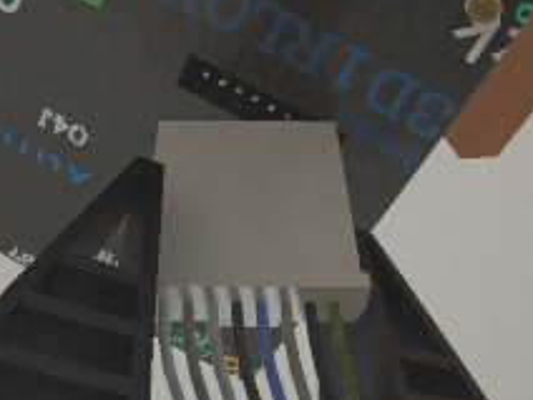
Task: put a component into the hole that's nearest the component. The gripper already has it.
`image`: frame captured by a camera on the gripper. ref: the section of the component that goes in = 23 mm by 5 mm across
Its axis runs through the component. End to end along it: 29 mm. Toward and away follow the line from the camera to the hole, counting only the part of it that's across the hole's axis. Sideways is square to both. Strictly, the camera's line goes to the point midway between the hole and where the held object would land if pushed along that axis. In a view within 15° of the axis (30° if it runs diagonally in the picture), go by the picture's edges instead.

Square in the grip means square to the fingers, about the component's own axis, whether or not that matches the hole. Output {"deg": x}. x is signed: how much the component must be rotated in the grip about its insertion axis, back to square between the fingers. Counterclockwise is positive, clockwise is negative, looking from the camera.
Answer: {"deg": -22}

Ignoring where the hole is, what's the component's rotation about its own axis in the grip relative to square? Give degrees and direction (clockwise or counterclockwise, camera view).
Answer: 22° counterclockwise

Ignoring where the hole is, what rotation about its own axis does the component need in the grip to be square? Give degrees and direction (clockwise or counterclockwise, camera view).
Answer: 22° clockwise

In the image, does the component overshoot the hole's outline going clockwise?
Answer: No.

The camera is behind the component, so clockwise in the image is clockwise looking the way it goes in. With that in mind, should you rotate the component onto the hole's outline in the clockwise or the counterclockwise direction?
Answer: Rotate it in the clockwise direction.

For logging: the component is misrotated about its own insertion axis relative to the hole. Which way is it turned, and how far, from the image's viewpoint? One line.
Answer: counterclockwise 21 degrees

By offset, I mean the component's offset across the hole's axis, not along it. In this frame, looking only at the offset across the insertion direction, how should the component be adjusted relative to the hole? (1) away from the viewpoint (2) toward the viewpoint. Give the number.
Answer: 2

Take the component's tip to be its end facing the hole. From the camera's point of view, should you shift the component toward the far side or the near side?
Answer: The near side

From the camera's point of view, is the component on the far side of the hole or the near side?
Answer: The far side

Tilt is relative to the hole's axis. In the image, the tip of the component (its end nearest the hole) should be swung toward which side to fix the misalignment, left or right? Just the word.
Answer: right

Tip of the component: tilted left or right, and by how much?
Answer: Left by 16°

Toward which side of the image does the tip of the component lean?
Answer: Left
